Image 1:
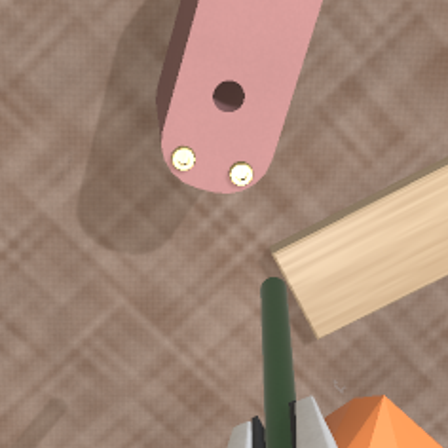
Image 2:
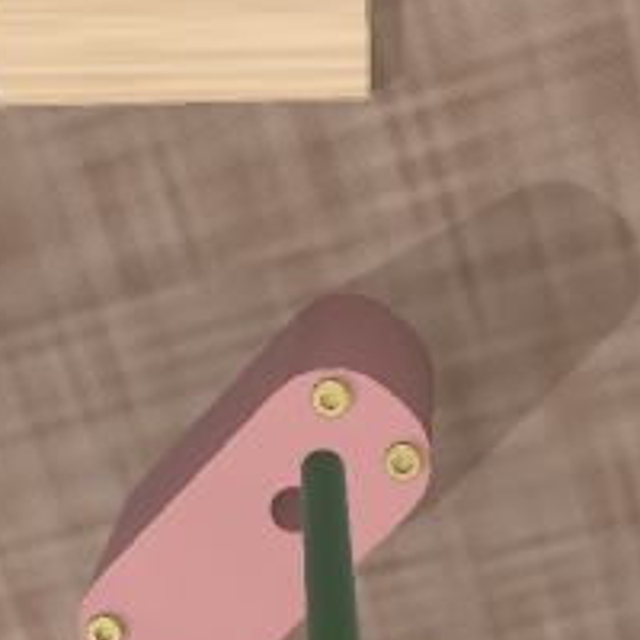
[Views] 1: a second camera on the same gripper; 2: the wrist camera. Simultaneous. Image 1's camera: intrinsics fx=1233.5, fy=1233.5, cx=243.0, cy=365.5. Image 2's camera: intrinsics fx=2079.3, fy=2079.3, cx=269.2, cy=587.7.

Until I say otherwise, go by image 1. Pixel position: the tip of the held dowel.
(273, 289)
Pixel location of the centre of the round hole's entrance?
(228, 96)
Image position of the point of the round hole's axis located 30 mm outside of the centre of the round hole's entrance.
(242, 136)
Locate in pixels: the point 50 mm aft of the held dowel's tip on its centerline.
(281, 423)
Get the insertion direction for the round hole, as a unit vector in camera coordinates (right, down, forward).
[-0.09, -0.43, 0.90]
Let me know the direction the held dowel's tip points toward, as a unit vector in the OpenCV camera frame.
[0.00, -0.43, 0.90]
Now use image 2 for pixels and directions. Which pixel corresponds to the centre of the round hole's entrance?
(294, 510)
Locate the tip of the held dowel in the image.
(322, 469)
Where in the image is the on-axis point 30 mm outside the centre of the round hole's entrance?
(276, 599)
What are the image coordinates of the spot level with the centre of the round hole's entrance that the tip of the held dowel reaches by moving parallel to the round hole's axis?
(344, 345)
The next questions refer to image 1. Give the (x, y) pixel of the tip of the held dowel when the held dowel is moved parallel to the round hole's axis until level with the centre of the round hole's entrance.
(247, 203)
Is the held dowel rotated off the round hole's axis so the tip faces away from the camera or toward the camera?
Away
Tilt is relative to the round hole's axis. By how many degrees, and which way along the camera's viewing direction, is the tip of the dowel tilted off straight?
2.1° away from the camera
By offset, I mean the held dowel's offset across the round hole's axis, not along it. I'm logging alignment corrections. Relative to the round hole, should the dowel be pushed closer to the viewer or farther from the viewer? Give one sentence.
It should be pushed closer to the viewer.
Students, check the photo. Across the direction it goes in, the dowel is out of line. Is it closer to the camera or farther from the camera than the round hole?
Farther
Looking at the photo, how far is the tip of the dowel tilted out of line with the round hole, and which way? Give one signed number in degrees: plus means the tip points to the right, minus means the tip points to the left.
5.0°
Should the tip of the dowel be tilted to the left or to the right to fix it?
The tip should be tilted to the left.
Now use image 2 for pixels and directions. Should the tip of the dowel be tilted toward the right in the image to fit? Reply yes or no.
yes
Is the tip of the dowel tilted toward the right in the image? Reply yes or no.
no
